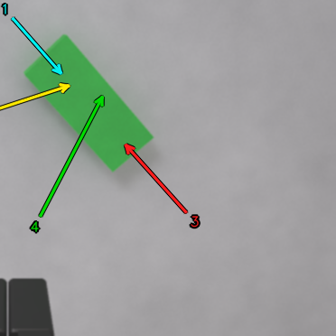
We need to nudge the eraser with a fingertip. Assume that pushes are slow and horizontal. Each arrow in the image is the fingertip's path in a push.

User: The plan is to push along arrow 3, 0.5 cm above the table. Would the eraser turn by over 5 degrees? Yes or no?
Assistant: No
